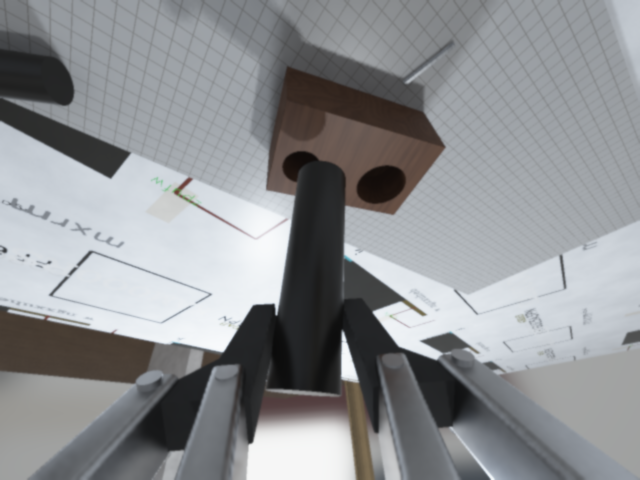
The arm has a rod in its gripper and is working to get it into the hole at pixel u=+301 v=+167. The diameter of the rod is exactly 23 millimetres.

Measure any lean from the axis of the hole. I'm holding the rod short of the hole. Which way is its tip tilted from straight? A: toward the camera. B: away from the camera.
A

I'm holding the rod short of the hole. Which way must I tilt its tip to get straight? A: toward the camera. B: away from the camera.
B

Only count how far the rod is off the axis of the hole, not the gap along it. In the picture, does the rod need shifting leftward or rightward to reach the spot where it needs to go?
It needs shifting leftward.

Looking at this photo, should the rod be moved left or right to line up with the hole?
It should be moved left.

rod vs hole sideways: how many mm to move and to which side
10.2 mm, left

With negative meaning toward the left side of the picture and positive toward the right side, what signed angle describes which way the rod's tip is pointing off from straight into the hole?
+8°

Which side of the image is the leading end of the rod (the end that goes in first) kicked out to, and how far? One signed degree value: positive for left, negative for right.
-8°

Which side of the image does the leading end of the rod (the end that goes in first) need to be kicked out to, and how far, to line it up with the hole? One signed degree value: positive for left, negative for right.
8°

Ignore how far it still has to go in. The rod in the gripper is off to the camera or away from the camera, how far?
To the camera, 16.0 mm.

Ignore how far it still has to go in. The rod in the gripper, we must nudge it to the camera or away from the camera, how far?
Away from the camera, 16.0 mm.
